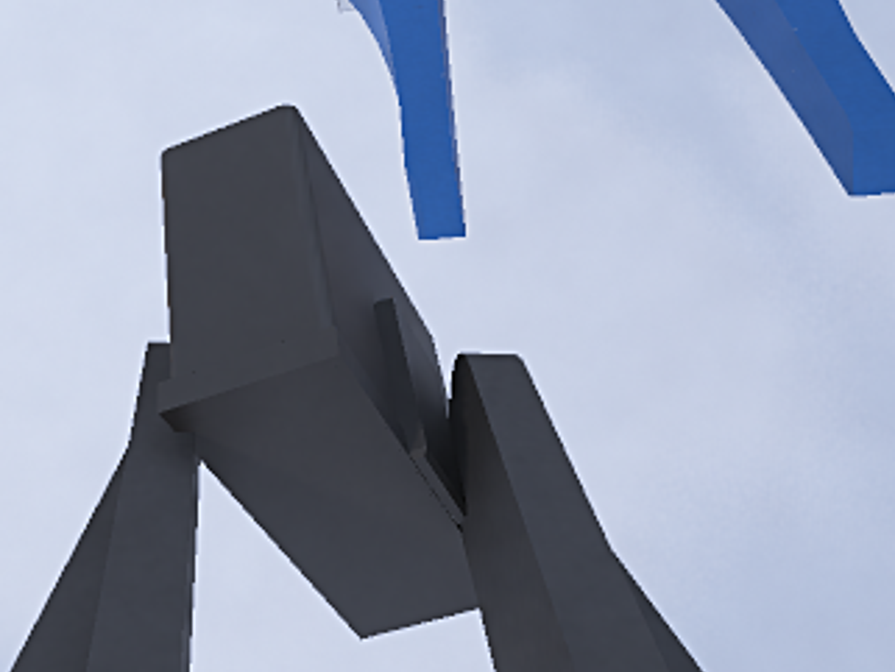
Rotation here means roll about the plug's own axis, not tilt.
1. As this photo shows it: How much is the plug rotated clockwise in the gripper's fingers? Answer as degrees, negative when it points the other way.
-25
